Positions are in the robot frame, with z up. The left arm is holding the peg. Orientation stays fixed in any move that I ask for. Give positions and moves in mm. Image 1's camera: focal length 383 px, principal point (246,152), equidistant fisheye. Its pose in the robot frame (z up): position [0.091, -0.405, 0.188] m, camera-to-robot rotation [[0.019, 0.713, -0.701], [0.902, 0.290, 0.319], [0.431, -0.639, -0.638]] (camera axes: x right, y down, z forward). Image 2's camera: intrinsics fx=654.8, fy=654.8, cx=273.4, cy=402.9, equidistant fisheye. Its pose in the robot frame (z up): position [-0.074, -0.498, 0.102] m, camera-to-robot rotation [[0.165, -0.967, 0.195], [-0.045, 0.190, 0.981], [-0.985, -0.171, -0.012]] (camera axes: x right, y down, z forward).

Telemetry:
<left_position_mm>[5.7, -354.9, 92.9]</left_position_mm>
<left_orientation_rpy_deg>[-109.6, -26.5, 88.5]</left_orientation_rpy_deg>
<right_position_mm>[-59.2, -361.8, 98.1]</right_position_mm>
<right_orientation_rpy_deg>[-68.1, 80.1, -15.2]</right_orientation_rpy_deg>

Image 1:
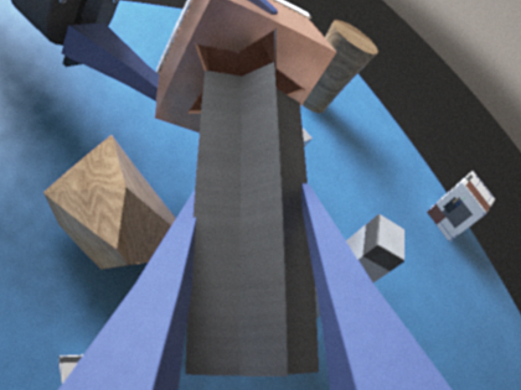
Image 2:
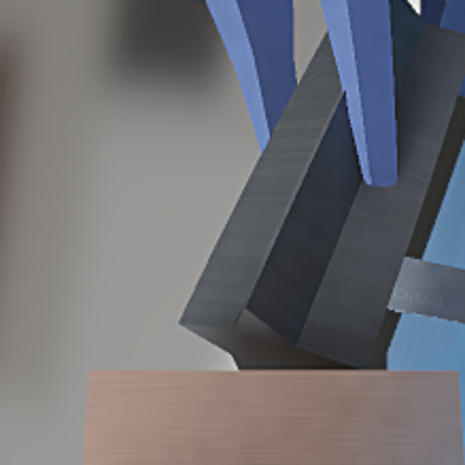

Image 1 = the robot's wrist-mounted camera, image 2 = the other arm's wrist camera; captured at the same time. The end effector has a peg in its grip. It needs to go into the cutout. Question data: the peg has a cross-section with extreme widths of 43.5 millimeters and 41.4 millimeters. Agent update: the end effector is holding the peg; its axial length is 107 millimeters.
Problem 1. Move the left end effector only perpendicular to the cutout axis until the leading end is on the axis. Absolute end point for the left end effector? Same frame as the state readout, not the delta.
[5.7, -354.6, 92.9]
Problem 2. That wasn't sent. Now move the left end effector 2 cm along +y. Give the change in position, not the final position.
[0.0, 20.0, 0.0]
